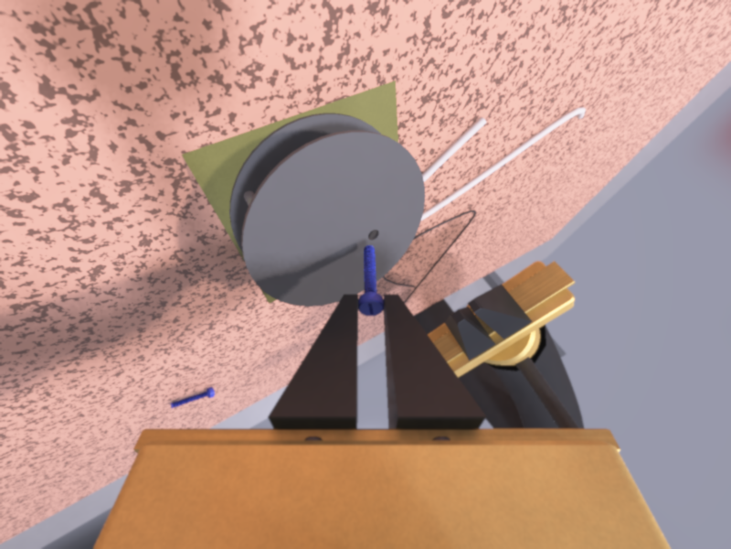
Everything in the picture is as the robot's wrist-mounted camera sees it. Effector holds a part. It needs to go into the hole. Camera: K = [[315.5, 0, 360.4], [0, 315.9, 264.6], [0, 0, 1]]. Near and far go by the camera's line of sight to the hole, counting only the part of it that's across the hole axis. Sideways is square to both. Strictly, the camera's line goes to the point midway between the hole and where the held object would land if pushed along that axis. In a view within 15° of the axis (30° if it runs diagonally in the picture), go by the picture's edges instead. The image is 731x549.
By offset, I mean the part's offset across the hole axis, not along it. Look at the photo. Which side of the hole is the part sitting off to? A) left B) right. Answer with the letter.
A

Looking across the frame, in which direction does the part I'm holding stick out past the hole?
To the left.

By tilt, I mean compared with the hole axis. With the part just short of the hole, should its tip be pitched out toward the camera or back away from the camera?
Out toward the camera

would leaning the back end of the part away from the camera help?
yes

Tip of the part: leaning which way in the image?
Right

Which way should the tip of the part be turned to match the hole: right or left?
Left
